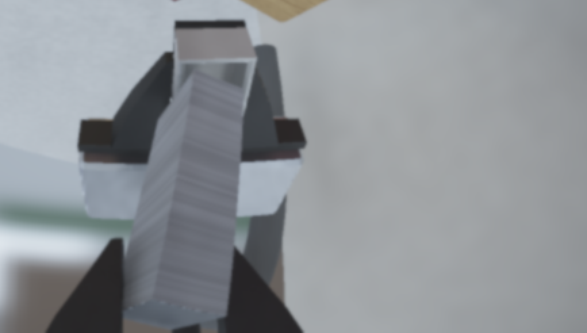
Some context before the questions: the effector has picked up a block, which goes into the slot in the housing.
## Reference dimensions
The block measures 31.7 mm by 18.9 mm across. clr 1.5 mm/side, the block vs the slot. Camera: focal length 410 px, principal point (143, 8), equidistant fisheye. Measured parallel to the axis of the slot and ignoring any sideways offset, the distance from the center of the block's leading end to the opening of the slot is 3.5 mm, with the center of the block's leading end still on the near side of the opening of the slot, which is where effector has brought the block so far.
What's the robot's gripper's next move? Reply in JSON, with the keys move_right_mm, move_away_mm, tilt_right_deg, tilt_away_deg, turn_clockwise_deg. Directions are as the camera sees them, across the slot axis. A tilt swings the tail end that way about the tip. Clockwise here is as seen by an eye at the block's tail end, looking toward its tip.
{"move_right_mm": 5.3, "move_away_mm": 1.8, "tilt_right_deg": 11, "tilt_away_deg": 2, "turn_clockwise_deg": -22}
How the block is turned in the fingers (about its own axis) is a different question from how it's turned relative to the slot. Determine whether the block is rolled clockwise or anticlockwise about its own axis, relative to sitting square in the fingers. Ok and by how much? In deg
Clockwise, 22°
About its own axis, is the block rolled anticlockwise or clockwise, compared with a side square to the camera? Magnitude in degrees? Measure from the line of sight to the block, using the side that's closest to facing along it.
Clockwise, 21°
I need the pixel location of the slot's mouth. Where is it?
(212, 99)
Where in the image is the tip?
(198, 105)
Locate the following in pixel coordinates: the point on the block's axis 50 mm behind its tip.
(178, 232)
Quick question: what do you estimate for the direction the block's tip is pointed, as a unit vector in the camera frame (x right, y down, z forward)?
[0.20, -0.57, 0.80]
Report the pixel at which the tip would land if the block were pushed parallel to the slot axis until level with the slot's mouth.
(197, 98)
